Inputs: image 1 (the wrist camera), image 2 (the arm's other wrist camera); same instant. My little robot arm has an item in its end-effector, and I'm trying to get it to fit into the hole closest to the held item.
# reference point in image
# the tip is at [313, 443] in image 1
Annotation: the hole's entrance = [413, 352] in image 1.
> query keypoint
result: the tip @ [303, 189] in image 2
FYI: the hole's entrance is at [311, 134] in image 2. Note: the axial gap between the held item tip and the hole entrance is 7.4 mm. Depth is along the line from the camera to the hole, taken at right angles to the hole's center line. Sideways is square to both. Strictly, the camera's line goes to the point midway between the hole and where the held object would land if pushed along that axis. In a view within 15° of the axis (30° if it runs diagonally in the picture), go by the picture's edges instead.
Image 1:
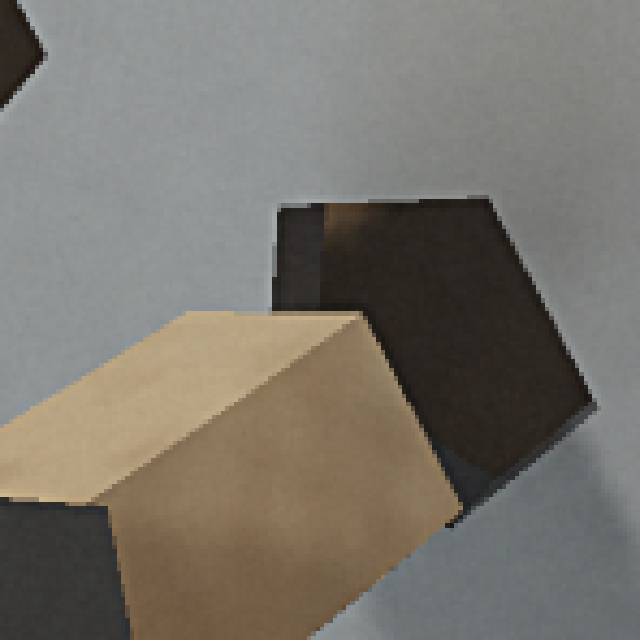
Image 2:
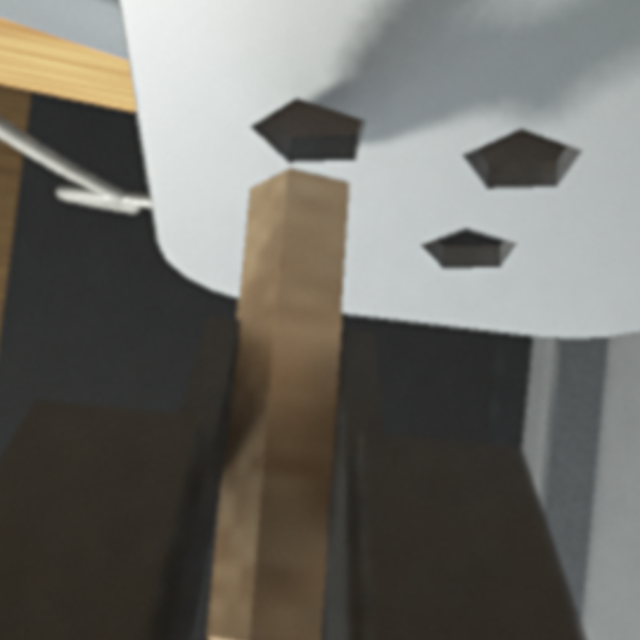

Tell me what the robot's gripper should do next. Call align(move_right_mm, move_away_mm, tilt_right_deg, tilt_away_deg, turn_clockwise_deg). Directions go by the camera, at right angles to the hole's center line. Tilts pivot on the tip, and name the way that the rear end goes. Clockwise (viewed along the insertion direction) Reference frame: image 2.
align(0.2, 0.0, -1, -5, 2)
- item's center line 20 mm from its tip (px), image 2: [291, 354]
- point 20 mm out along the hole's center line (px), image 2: [295, 287]
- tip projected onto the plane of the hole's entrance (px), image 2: [309, 134]
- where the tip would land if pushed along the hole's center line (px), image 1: [415, 348]
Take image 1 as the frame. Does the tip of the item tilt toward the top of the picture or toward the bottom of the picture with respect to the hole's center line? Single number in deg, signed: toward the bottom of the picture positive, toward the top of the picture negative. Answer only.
+4.3
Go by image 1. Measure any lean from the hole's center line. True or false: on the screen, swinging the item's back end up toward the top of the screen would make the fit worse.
True
